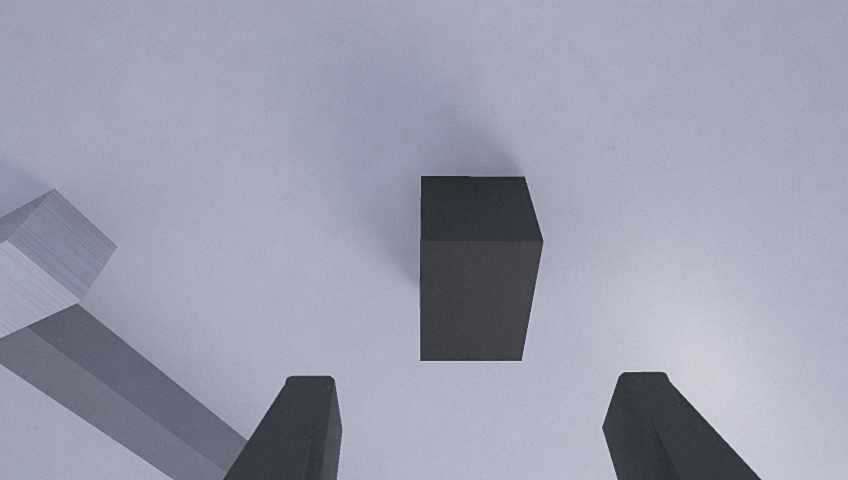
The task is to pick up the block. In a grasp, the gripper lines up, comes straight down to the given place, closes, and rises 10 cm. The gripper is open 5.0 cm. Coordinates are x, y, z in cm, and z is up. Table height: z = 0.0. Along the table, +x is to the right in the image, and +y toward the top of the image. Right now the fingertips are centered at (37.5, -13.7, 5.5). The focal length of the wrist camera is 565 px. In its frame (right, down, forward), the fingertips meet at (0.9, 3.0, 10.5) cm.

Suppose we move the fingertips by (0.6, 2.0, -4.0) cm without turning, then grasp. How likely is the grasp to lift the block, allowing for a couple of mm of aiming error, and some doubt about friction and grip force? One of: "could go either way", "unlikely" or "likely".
could go either way
